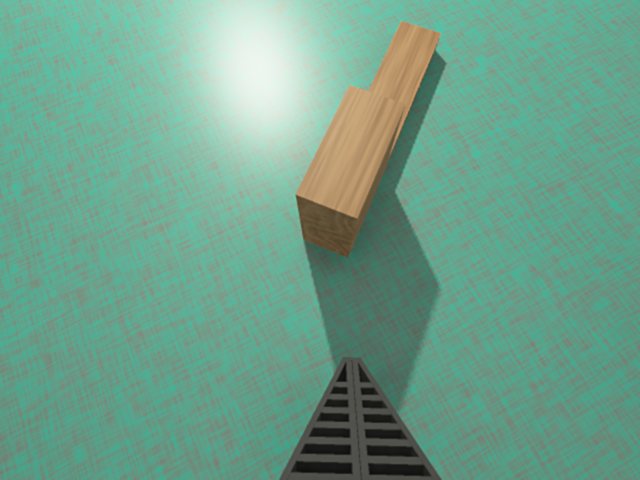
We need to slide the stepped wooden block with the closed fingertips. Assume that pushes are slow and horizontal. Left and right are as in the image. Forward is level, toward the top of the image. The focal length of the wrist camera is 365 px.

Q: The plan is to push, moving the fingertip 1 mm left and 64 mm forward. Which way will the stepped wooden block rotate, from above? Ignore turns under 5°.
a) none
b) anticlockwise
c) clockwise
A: a

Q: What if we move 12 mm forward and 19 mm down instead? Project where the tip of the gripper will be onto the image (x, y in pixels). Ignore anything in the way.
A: (347, 338)

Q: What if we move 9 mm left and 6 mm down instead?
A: (326, 367)

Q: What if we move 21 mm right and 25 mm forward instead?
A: (403, 299)

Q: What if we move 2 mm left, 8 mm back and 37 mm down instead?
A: (341, 384)

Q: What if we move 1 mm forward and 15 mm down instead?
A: (348, 364)

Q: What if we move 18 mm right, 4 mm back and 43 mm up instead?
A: (434, 389)

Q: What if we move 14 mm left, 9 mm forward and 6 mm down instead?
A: (313, 344)
